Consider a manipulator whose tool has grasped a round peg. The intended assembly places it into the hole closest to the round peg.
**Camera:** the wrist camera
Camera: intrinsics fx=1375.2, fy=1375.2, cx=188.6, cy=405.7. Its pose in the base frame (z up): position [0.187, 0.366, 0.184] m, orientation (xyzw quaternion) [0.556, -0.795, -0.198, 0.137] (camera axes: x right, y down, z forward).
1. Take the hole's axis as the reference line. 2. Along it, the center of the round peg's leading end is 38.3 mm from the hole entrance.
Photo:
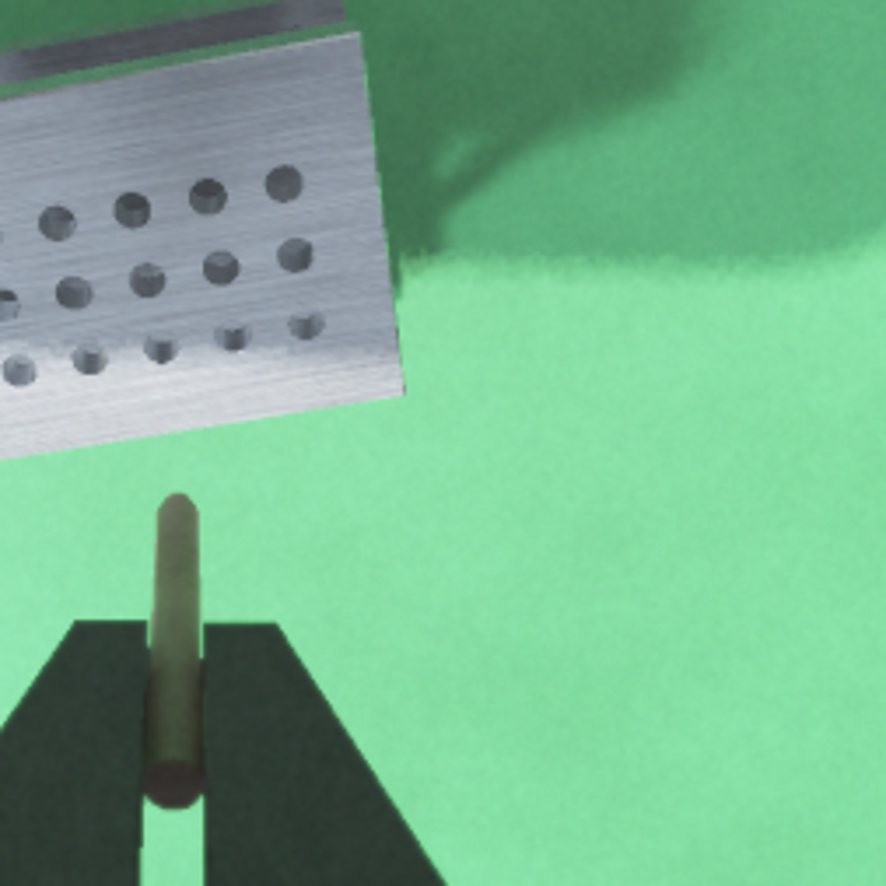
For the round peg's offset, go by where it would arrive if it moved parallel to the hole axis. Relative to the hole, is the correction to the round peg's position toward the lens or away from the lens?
Away from the lens
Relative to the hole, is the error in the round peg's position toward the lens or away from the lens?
Toward the lens
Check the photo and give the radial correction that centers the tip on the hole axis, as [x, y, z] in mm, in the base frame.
[0.1, 2.5, 0.0]
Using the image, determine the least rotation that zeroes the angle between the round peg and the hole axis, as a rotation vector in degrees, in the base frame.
[-3, -7, 0]
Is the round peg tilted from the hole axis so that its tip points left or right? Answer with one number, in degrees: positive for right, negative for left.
0
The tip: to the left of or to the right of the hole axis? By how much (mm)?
2.4 mm right
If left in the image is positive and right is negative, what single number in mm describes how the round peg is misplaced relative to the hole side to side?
-2.4 mm
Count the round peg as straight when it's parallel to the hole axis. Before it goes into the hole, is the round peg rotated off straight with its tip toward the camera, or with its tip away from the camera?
It's rotated with its tip away from the camera.
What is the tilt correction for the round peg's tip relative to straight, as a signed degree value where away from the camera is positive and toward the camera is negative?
-8°
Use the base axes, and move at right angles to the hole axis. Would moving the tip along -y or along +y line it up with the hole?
+y
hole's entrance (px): (161, 347)
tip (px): (177, 505)
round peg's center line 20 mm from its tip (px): (176, 600)
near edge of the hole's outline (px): (161, 330)
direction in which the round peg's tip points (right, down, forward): [0.00, -0.34, 0.94]
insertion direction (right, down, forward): [0.00, -0.47, 0.88]
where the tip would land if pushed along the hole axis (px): (180, 341)
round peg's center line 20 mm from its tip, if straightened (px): (175, 627)
